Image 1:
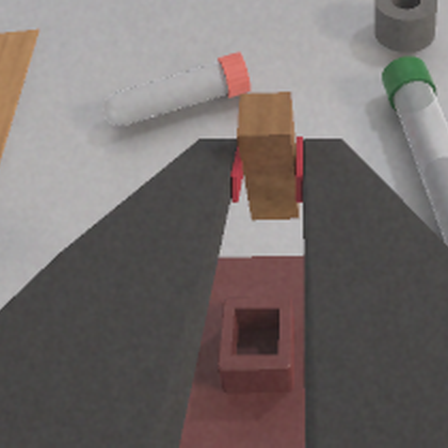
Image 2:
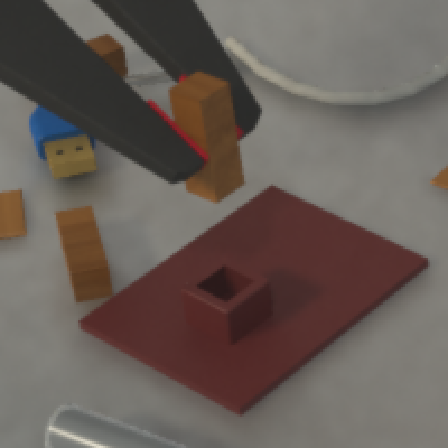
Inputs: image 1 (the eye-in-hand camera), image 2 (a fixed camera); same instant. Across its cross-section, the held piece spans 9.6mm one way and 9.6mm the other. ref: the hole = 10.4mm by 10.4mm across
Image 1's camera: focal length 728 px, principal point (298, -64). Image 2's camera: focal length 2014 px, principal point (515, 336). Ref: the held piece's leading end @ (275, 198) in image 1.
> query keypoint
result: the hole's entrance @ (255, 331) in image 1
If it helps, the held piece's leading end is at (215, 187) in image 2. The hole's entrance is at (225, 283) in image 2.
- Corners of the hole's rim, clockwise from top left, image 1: (234, 308), (279, 307), (278, 354), (230, 355)
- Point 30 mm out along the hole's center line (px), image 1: (243, 252)
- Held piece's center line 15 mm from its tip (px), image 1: (269, 153)
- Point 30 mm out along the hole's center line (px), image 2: (213, 184)
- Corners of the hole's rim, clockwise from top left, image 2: (195, 286), (224, 265), (255, 280), (226, 302)
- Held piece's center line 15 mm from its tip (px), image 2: (206, 132)
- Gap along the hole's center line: 36 mm
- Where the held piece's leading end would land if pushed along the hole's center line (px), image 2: (230, 309)
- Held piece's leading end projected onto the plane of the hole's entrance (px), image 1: (286, 296)

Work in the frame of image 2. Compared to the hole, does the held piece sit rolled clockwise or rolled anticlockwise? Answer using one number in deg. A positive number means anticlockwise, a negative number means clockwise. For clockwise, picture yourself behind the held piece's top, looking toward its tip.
0

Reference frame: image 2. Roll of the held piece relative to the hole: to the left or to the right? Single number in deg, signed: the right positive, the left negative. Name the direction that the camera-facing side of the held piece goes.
0

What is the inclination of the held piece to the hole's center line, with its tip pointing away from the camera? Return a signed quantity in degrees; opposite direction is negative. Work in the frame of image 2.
-3

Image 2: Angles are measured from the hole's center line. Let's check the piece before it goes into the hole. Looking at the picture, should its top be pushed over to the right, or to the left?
Right

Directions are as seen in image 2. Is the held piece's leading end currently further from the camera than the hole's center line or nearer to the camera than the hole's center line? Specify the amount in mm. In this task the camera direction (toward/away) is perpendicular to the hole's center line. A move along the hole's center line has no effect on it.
10 mm nearer

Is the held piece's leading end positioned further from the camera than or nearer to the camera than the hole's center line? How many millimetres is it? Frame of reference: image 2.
10 mm nearer
